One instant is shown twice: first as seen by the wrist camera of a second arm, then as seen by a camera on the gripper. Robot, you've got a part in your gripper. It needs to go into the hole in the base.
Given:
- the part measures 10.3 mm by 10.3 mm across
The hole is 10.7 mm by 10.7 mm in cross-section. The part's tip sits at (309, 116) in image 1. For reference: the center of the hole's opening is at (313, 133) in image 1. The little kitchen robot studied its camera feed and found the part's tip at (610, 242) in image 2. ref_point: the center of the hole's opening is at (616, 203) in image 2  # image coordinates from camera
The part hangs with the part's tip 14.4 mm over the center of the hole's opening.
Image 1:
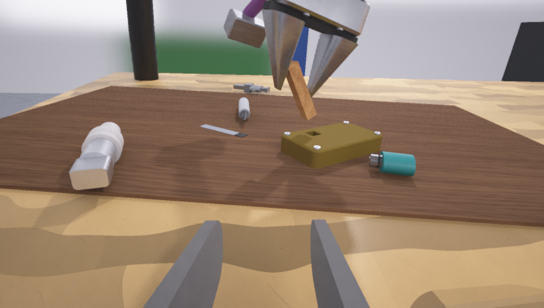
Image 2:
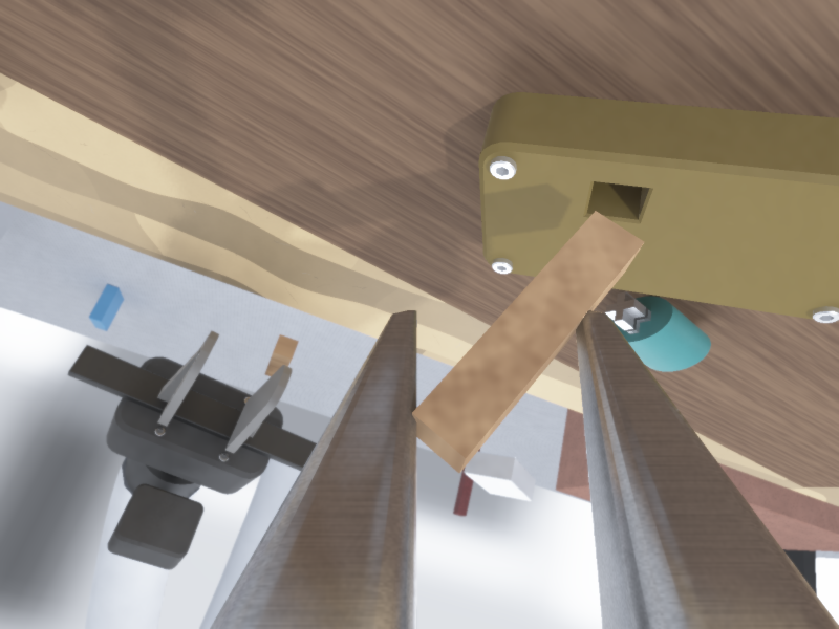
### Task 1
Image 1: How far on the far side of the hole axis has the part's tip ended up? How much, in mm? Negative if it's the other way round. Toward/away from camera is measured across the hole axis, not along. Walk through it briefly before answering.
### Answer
Image 1: tip at (309, 116), hole at (313, 133)
Image 2: tip at (610, 242), hole at (616, 203)
Let g be the gap along the axis, d the offset away from image 1's camera, and s the offset to the right in image 1
s ≈ -5.0 mm
In image 1 it looks 15.0 mm out along the axis: 0.95 g + 0.31 d = 15.0
In image 2 it looks -0.1 mm across the axis (right is positive): 0.75 d + 0.66 s = -0.1
Solving: g = 14.4 mm, d = 4.3 mm
So: 4.3

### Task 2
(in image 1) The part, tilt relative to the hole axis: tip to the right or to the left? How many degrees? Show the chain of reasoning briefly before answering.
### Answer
Tip at (309, 116)
30 mm back along its center line: (298, 86)
If it were straight, that would be at (312, 82)
The difference has a component of 13.6 px to the left
At about 1.17 px/mm, that's 13.6 / 1.17 = 11.6 mm
Its rear end leans asin(11.6 / 30) = 23° that way, so its tip points to the right
So: right, 23 degrees

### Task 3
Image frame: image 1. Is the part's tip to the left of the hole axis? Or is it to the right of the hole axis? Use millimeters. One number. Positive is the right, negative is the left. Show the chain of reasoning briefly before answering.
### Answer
Tip at (309, 116), hole at (313, 133)
Gap along the axis ≈ 14.4 mm
Pushed straight in, it lands at (307, 131)
Its miss has a component of 5.5 px to the left
Scale that way ≈ 1.1 px/mm
Offset = 5.5 / 1.1 = 5.0 mm
So: -5.0

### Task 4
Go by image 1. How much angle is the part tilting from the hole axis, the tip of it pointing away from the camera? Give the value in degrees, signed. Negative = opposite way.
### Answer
14

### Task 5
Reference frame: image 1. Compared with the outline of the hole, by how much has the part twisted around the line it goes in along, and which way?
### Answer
Clockwise, 8°.
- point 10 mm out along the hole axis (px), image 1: (314, 122)
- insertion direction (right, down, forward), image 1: [-0.05, 0.92, 0.38]
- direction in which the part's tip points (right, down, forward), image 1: [0.38, 0.78, 0.50]
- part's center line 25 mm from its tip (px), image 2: (532, 332)
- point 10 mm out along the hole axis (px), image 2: (611, 243)
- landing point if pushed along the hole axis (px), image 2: (618, 182)
